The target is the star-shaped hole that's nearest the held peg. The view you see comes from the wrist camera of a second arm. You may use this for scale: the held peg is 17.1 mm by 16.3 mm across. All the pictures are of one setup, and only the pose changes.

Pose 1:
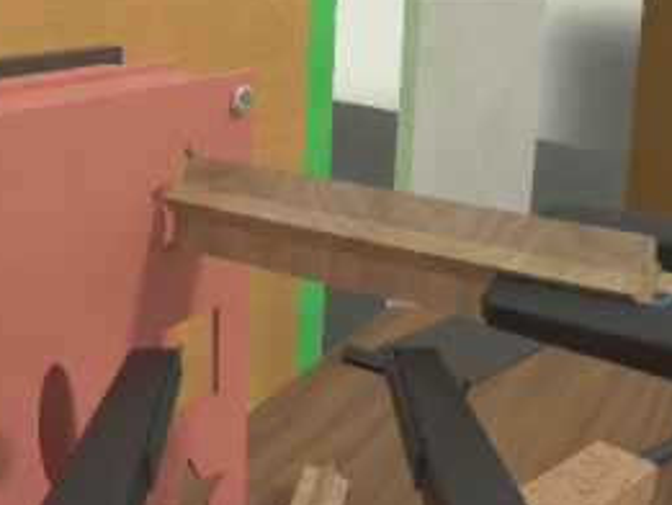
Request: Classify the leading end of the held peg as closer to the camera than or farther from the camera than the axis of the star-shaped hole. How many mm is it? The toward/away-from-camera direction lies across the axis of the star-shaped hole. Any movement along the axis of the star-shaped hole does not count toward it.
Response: 0 mm
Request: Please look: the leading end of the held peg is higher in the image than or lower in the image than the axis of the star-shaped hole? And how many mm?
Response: 0 mm
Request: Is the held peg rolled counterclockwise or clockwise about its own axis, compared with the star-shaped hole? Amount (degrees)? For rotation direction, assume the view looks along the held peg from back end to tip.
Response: 0.0°
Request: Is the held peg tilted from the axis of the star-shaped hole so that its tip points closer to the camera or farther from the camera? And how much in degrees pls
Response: farther, 0.3°

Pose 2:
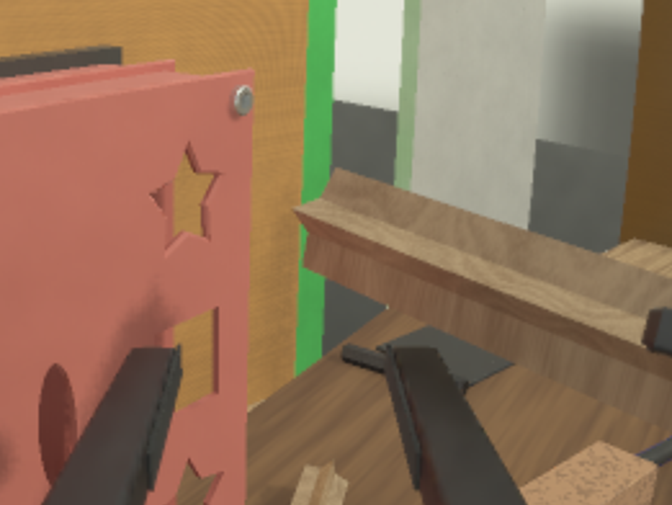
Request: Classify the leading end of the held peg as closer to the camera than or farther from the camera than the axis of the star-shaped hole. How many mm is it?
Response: closer, 3 mm
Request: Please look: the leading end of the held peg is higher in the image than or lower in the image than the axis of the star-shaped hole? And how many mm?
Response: higher, 2 mm
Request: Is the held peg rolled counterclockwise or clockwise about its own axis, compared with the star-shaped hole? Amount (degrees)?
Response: clockwise, 3.4°
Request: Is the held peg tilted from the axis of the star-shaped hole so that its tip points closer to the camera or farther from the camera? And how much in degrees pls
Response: farther, 17.0°

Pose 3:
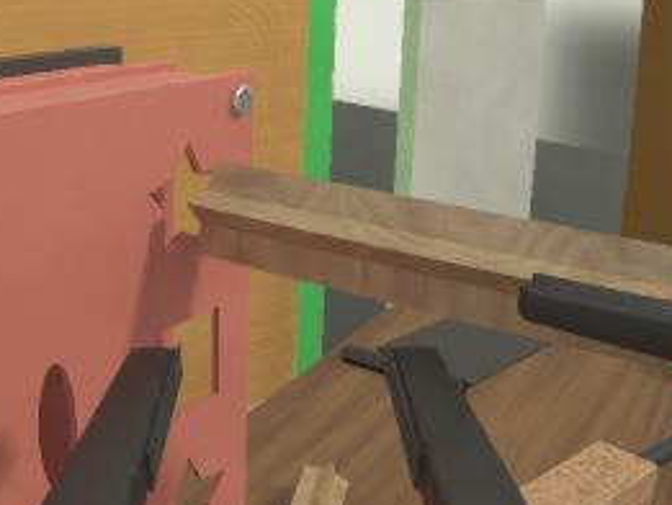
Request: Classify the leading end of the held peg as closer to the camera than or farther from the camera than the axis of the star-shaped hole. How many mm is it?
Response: 0 mm
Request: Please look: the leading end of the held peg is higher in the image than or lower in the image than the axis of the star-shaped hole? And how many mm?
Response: 0 mm
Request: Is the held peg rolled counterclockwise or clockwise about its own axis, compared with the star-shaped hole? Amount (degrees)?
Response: 0.0°
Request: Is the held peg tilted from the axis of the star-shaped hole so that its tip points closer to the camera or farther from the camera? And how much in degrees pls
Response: 0.0°

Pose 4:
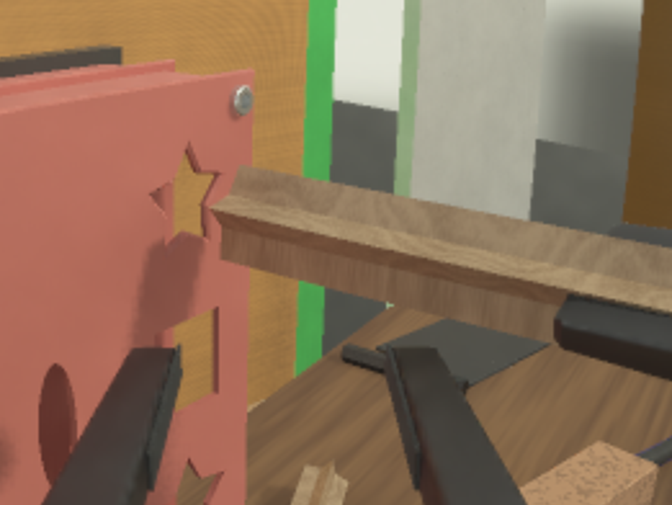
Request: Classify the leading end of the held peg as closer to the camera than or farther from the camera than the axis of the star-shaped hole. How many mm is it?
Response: 0 mm
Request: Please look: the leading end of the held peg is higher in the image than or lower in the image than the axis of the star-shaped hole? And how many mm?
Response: 0 mm
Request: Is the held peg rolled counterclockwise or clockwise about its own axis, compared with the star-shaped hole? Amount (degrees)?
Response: 0.0°
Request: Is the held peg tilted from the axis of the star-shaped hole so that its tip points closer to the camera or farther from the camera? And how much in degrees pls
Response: closer, 0.4°
